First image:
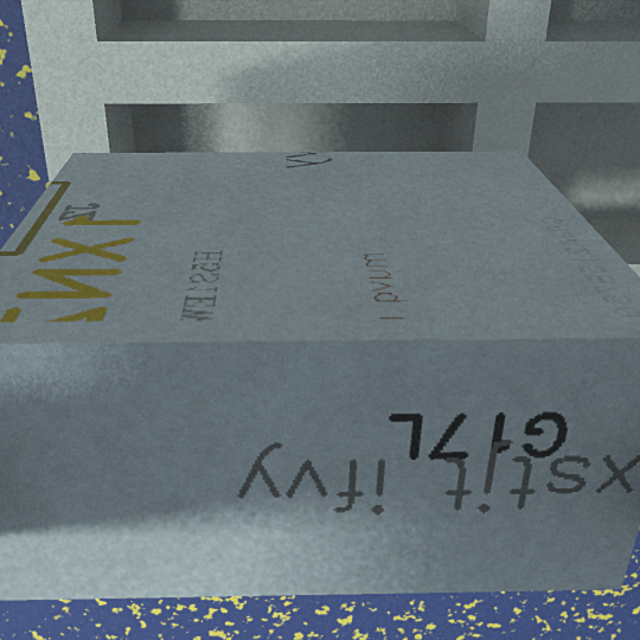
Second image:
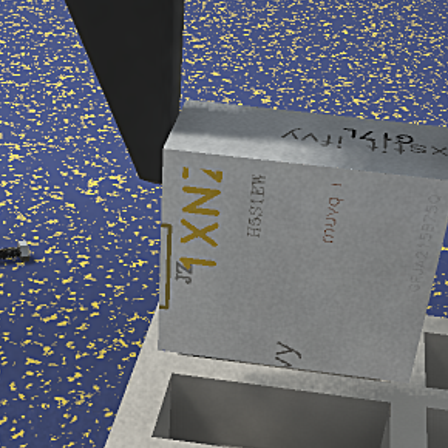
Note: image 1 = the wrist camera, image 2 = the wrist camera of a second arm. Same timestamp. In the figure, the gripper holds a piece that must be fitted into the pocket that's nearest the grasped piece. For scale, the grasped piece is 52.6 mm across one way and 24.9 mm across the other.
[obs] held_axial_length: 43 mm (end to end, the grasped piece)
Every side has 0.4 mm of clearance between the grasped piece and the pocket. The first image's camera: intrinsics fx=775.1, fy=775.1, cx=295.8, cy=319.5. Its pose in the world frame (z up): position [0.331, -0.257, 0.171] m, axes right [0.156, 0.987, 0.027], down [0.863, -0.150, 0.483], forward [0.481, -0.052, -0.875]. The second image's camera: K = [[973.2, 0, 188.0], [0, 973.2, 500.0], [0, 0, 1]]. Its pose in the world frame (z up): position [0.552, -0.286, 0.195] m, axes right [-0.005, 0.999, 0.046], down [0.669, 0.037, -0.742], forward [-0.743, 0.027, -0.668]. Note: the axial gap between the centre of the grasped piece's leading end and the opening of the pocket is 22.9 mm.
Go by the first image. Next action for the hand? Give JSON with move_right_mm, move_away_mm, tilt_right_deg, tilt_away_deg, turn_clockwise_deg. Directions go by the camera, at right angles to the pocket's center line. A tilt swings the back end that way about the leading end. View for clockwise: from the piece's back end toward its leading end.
{"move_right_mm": -0.3, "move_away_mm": 0.2, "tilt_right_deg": 0, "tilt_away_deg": 0, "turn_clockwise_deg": 0}
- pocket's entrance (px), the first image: (292, 189)
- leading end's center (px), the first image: (298, 249)
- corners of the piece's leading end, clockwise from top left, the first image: (73, 152), (521, 151), (494, 333), (98, 337)
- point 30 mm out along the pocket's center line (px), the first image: (297, 275)
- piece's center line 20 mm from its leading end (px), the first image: (304, 329)
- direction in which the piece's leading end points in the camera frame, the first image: [-0.03, -0.49, 0.87]
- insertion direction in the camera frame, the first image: [-0.03, -0.48, 0.88]
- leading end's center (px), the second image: (287, 334)
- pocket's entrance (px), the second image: (274, 419)
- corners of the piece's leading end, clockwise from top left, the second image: (178, 290), (409, 319), (409, 383), (157, 350)
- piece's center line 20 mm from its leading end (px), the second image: (298, 250)
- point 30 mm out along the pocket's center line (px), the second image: (289, 306)
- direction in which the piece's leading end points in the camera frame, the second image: [-0.04, 0.74, 0.67]
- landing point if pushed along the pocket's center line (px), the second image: (276, 418)
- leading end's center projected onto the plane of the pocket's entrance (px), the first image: (294, 188)
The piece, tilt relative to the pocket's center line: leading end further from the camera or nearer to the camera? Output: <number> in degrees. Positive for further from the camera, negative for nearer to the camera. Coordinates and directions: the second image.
0
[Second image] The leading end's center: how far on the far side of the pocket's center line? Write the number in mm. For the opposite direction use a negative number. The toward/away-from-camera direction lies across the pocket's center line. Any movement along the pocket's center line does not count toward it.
0.2
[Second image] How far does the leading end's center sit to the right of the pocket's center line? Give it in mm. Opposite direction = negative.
0.3
